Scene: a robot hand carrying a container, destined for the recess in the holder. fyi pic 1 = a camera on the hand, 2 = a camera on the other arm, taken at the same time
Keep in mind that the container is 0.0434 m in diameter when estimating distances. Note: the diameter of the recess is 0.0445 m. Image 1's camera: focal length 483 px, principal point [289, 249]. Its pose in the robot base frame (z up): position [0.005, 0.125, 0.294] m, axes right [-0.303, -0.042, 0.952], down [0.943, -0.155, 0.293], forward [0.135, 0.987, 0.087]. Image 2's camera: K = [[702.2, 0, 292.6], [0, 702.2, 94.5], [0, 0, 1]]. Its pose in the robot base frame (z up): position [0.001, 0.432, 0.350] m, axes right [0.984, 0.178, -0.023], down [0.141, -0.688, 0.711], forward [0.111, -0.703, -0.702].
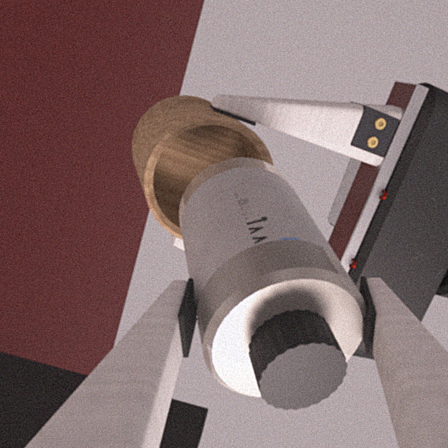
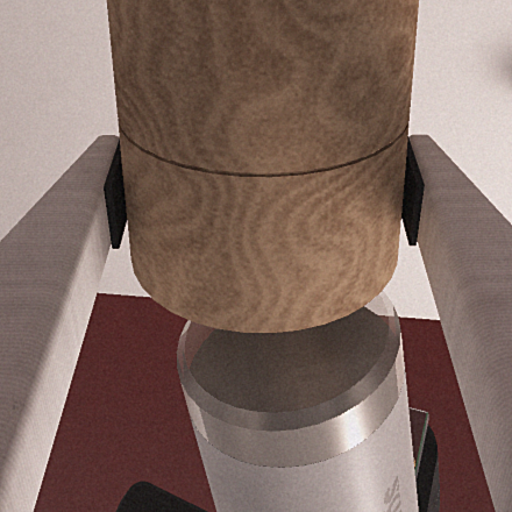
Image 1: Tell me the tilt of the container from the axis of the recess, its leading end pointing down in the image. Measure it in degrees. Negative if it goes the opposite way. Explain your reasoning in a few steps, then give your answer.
Leading end at [237, 210]
50 mm back along its center line: [269, 289]
If it were straight, that would be at [284, 269]
The difference has a component of 18.8 px down in the image
At about 3.03 px/mm, that's 18.8 / 3.03 = 6.2 mm
Its tail end leans asin(6.2 / 50) = 7° that way, so its leading end points up in the image
=> -7

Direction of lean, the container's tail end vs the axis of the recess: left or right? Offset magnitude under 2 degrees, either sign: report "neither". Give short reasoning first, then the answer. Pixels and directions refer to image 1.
Leading end at [237, 210]
50 mm back along its center line: [269, 289]
If it were straight, that would be at [284, 269]
The difference has a component of 14.8 px left
At about 3.33 px/mm, that's 14.8 / 3.33 = 4.4 mm
Its tail end leans asin(4.4 / 50) = 5° that way, so its leading end points right
=> Left

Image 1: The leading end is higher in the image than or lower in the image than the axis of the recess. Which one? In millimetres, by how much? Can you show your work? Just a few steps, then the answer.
Leading end at [237, 210], recess at [212, 183]
Gap along the axis ≈ 14.1 mm
Pushed straight in, it lands at [228, 198]
Its miss has a component of 16.0 px down in the image
Scale that way ≈ 2.43 px/mm
Offset = 16.0 / 2.43 = 6.6 mm
=> 6.6 mm lower
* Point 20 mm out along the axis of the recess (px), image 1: [225, 200]
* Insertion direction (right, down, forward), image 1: [-0.36, -0.41, 0.84]
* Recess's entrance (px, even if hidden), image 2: [265, 241]
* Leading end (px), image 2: [286, 326]
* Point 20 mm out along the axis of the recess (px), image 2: [266, 323]
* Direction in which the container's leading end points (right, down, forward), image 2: [-0.14, -0.90, -0.42]
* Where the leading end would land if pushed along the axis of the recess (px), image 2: [286, 265]

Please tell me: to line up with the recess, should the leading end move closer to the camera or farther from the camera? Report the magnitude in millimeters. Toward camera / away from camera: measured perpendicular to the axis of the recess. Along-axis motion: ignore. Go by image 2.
7.9 mm farther
